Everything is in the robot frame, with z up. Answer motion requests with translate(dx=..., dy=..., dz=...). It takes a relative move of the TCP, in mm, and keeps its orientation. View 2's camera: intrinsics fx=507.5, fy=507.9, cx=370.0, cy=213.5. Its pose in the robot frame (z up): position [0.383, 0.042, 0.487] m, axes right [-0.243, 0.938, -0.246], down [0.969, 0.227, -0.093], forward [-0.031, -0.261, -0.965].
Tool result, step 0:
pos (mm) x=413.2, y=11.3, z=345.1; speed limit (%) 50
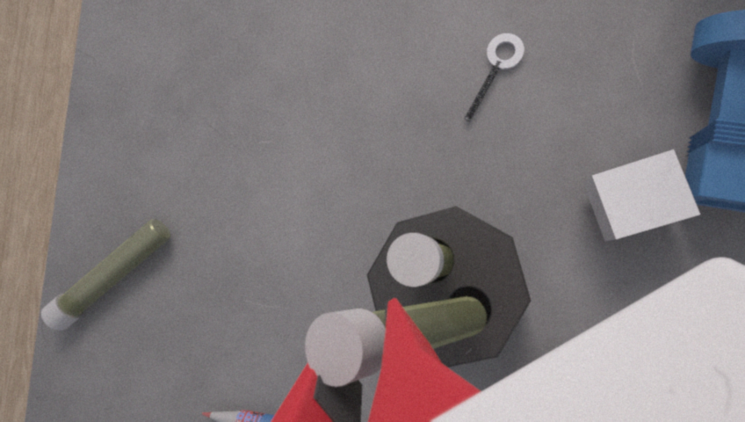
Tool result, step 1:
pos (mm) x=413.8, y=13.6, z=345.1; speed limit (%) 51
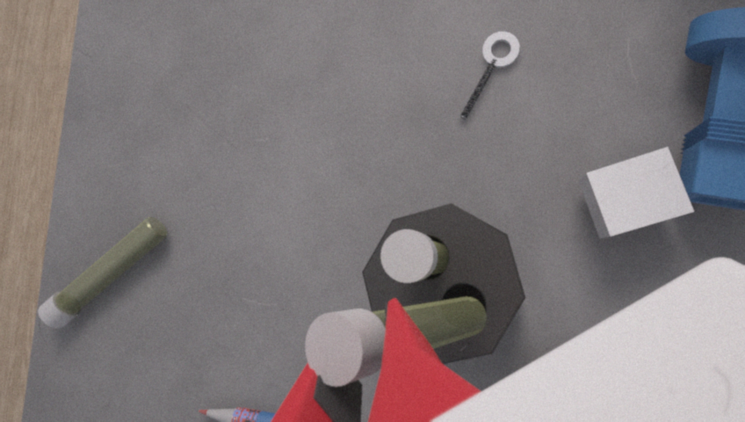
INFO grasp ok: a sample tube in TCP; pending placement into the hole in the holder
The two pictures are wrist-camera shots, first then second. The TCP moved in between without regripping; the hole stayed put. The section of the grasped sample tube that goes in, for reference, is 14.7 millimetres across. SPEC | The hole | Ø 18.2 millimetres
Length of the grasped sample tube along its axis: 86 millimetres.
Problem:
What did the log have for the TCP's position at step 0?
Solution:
x=413.2, y=11.3, z=345.1
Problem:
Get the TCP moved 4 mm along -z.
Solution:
translate(dx=0.0, dy=0.0, dz=-4.0)
